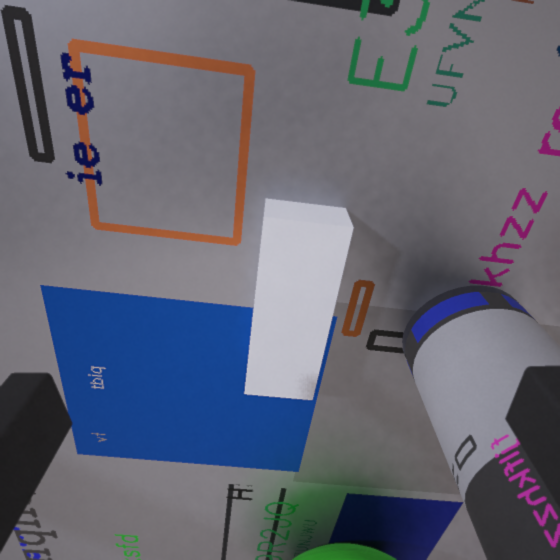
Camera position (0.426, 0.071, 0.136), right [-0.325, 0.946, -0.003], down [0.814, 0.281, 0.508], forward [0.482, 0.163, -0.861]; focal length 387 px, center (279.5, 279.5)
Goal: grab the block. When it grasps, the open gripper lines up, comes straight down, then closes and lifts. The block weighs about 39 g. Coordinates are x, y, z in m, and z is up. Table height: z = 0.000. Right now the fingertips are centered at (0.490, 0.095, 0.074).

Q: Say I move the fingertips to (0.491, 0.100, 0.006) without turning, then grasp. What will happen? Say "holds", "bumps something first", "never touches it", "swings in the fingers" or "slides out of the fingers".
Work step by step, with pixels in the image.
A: Open fingertips: (163, 268) and (432, 264)
Their height above the table: 0.006 m
Way in: clear.
The fingers overlap it by 0.012 m from their tips.
Width at the pads: 0.031 m
Once gripped, the pads press on it about 10° from head-on.
Weight: about 39 g
Center of mass: (291, 308), 0.018 m horizontally from the middle of where it's gripped
The pads can hold that.
Answer: holds

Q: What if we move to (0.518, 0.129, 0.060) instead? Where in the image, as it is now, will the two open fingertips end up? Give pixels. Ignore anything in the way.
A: (194, 448) and (528, 445)

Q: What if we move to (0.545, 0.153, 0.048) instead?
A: (245, 479) and (519, 476)
